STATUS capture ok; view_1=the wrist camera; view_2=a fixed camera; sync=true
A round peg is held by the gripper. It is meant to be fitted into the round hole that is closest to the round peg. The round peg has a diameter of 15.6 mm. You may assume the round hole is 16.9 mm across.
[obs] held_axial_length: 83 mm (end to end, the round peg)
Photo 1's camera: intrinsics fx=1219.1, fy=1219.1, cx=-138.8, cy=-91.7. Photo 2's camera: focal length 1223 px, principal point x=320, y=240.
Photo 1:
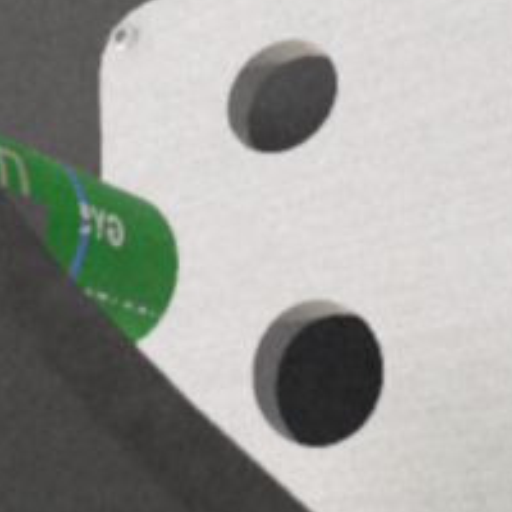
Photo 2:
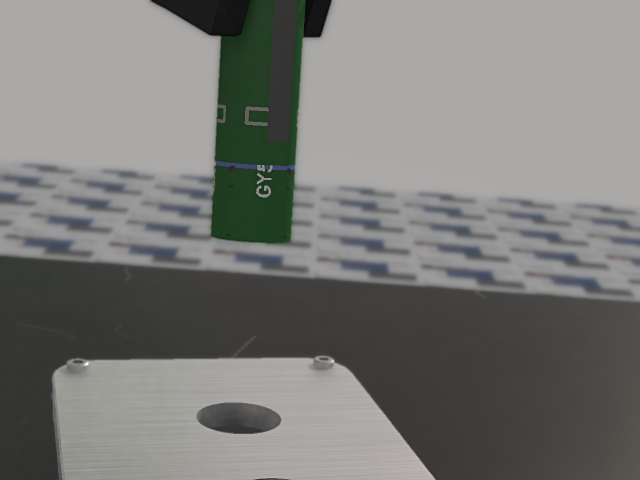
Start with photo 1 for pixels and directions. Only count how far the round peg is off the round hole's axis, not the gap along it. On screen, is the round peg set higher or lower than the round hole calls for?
lower

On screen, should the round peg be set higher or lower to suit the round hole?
higher

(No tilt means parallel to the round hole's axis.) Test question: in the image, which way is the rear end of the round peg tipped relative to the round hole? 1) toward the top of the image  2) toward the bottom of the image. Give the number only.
2

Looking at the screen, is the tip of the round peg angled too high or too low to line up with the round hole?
Too high

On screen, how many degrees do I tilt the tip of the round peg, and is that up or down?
6°, down

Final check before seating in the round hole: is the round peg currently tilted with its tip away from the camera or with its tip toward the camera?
It is tilted with its tip 3° away from the camera.
